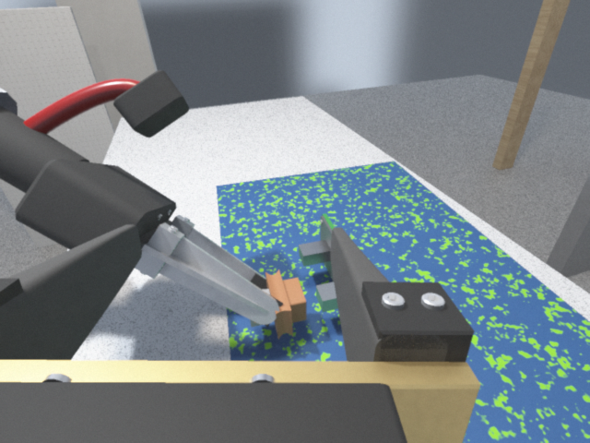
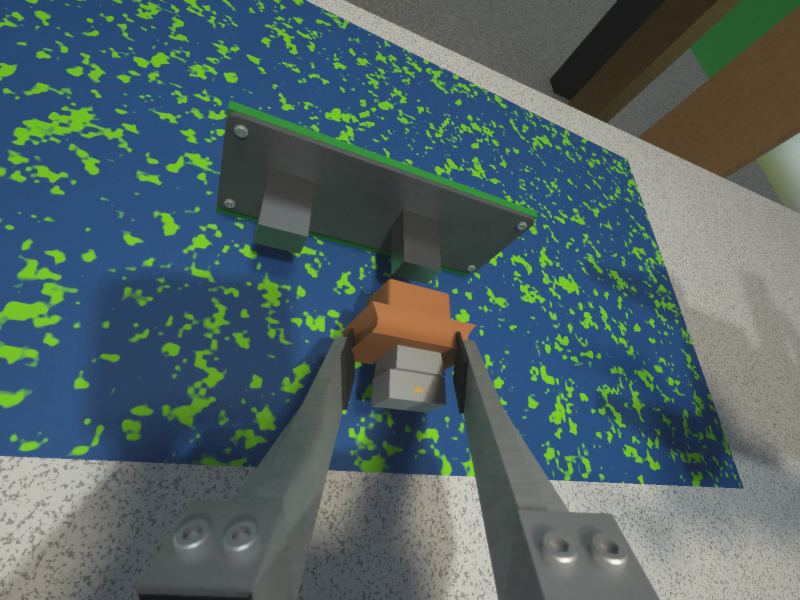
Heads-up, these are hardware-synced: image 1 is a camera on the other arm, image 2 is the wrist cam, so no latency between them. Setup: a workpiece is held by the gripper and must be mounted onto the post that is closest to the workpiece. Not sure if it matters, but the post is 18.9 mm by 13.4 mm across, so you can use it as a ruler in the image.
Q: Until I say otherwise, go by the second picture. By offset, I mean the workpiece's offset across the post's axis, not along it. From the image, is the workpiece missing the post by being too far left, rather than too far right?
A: Yes
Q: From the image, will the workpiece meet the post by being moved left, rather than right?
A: No
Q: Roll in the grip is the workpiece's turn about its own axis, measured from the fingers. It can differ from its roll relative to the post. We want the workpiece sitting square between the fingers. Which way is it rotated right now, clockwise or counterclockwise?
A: Right now it's rotated clockwise, by 28°.
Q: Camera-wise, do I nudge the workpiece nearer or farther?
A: farther
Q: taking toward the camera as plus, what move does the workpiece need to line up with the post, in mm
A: -2.3 mm
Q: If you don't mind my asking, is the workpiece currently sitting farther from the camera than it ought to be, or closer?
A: closer
